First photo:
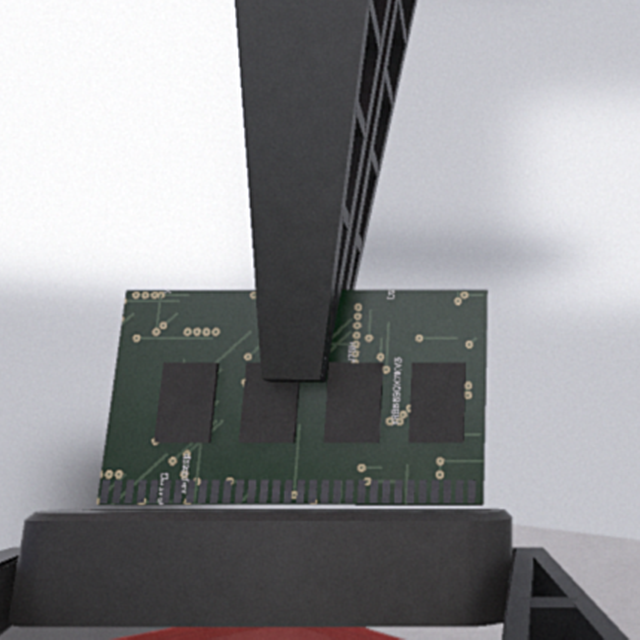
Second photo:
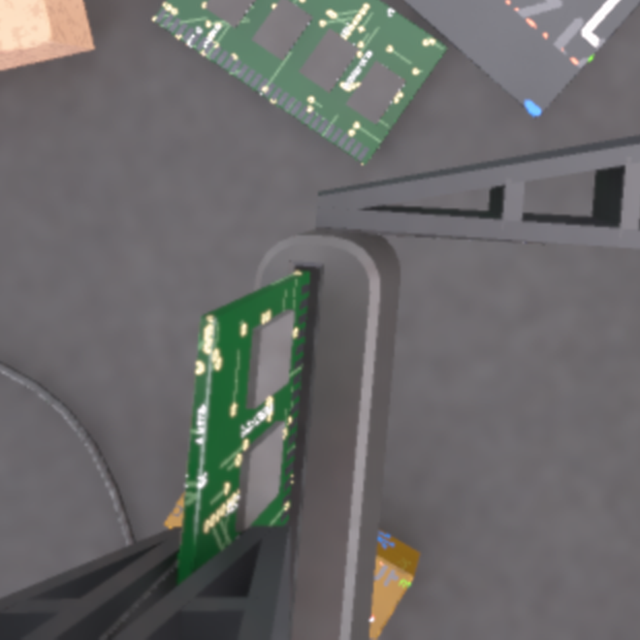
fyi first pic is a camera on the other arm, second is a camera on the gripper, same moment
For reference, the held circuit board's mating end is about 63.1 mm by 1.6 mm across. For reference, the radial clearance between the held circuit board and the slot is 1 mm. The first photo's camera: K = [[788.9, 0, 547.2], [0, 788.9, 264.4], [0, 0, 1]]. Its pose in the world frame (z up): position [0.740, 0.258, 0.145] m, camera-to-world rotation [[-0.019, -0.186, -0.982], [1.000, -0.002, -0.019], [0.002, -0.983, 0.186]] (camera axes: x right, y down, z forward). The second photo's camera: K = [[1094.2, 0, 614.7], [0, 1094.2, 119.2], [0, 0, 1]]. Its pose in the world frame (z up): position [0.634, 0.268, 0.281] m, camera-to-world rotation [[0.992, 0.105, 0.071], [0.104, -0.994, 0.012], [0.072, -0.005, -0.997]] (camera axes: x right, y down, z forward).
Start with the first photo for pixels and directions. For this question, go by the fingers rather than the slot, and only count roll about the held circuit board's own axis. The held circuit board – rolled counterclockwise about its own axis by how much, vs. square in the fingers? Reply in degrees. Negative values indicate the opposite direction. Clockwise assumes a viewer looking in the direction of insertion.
-5.3
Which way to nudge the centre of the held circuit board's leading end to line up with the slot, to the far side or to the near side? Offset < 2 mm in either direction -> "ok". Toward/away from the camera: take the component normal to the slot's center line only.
ok
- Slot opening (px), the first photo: [288, 509]
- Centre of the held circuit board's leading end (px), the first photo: [291, 505]
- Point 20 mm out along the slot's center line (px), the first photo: [298, 386]
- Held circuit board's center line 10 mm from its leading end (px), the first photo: [296, 442]
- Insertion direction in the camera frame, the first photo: [0.00, 0.97, -0.25]
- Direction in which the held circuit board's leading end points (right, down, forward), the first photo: [0.00, 0.97, -0.25]
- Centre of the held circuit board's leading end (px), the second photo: [284, 504]
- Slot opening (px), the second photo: [285, 506]
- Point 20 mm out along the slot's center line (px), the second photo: [235, 565]
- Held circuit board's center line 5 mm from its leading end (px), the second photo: [272, 518]
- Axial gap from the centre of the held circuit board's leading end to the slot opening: 1 mm
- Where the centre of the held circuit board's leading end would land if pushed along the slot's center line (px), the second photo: [285, 503]
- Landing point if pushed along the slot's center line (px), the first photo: [291, 509]
